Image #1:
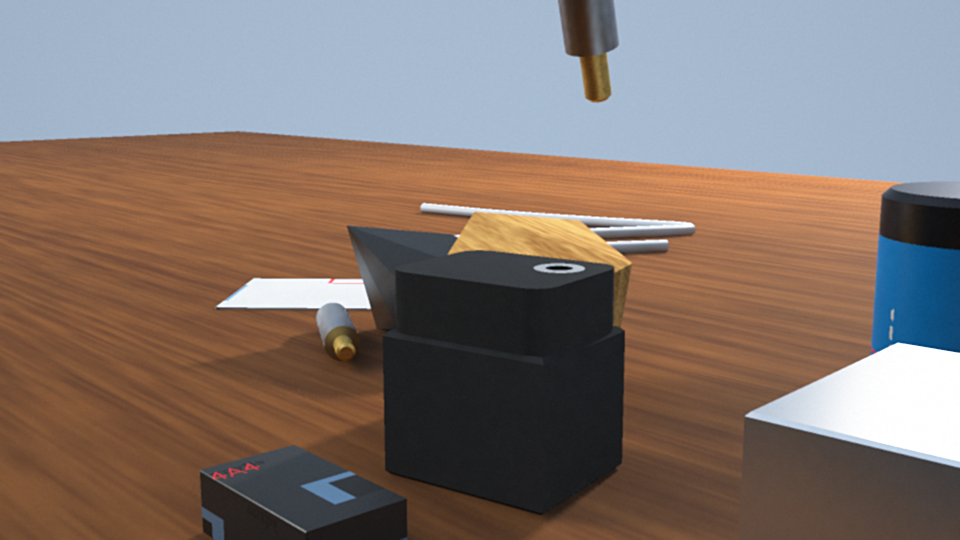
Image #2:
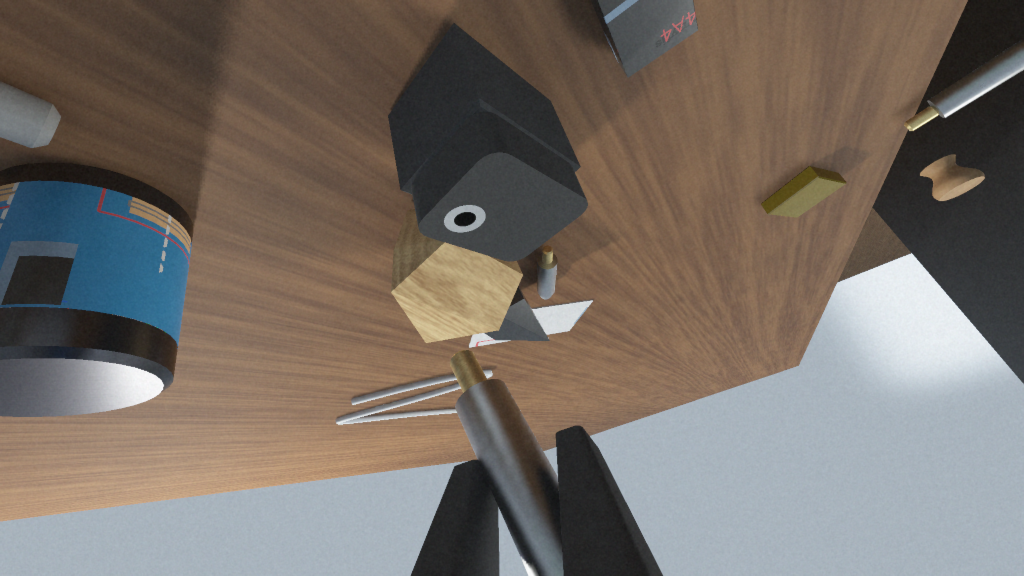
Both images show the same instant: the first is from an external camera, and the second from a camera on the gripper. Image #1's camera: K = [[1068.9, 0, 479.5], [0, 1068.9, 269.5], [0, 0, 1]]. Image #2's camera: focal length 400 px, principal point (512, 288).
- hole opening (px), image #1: (559, 268)
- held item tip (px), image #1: (598, 98)
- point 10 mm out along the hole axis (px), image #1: (559, 220)
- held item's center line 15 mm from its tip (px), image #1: (589, 27)
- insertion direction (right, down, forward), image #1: [0.00, 0.98, 0.18]
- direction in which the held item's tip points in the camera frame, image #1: [0.18, 0.86, 0.47]
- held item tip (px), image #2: (460, 356)
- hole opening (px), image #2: (465, 219)
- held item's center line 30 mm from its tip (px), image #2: (527, 488)
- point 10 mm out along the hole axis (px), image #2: (473, 251)
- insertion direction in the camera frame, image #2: [-0.25, -0.86, 0.45]
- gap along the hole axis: 34.9 mm
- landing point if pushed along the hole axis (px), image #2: (433, 227)
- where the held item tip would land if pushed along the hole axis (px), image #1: (595, 266)

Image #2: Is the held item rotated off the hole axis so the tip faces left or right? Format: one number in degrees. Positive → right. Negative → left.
-13

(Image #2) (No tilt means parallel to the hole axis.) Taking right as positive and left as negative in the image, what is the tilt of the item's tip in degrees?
-13°

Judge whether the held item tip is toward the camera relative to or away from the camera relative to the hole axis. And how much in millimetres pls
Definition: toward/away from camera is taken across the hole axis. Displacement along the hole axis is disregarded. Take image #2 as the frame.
away, 0.9 mm

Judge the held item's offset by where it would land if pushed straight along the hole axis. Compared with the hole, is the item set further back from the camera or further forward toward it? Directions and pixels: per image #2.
Further back

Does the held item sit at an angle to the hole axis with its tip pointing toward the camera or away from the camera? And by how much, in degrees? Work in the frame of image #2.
away, 16°

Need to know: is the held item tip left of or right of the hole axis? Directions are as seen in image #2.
left

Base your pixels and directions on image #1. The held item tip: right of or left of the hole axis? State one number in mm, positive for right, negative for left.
7.6
